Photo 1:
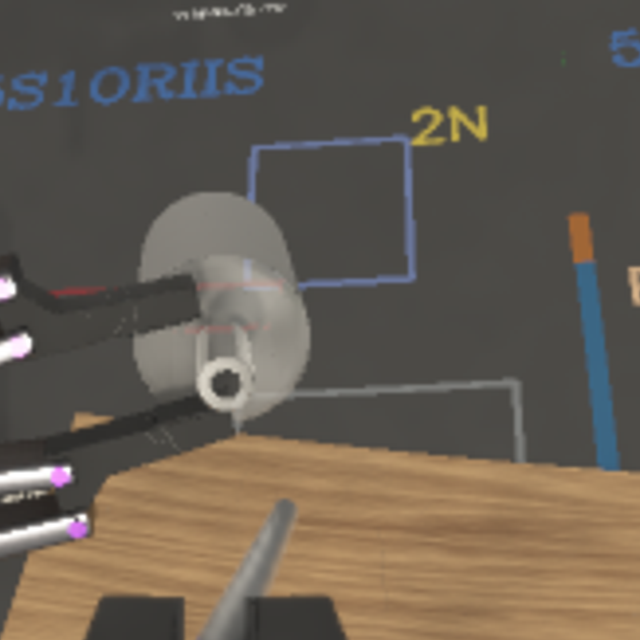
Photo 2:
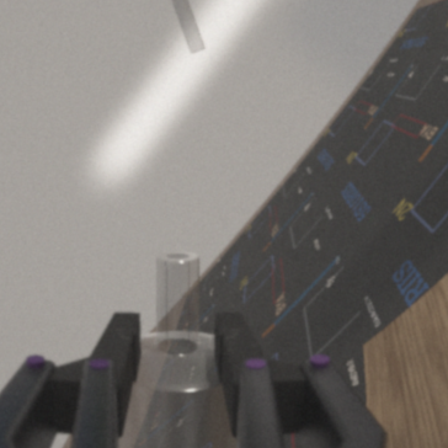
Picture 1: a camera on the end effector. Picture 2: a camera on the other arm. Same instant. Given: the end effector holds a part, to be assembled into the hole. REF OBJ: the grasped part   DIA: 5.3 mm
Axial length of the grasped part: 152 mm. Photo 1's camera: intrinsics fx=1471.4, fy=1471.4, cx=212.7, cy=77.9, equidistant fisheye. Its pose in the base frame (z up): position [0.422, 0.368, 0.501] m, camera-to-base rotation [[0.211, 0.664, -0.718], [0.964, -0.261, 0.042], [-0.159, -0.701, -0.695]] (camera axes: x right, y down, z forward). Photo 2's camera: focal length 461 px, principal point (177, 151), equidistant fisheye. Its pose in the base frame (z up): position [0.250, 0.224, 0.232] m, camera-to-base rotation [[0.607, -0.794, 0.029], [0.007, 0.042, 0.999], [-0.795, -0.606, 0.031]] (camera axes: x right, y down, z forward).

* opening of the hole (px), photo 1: (225, 384)
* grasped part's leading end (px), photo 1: (285, 512)
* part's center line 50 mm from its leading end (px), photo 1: (270, 543)
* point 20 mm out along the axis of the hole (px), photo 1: (228, 413)
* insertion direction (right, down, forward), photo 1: [-0.02, -0.12, 0.99]
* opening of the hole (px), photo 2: (177, 256)
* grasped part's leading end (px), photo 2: (198, 50)
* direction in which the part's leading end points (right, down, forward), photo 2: [0.33, 0.94, 0.04]
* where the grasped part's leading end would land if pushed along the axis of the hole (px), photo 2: (198, 250)
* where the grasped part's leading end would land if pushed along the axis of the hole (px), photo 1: (266, 401)
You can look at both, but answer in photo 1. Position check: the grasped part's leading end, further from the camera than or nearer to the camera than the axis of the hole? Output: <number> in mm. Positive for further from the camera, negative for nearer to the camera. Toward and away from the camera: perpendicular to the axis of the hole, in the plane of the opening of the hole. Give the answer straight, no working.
5.5
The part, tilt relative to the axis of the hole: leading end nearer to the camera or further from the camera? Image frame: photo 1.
further
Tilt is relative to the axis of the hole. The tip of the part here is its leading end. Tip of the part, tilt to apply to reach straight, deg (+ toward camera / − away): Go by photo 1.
19°
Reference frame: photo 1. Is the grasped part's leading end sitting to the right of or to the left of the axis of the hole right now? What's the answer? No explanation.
right
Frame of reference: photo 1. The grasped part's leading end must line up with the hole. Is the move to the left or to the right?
left
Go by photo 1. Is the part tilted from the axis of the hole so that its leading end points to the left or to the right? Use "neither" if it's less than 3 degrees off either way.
right
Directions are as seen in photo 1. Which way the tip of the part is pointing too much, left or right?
It points too much to the right.
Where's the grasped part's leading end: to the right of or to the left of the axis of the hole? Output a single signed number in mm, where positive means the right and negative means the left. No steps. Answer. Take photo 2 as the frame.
6.5
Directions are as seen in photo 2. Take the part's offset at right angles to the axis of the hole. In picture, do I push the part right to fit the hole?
No
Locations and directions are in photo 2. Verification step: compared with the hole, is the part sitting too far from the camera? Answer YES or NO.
YES
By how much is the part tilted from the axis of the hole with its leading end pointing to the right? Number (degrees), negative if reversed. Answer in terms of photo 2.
19
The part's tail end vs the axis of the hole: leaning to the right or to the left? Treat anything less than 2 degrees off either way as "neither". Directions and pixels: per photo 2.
left
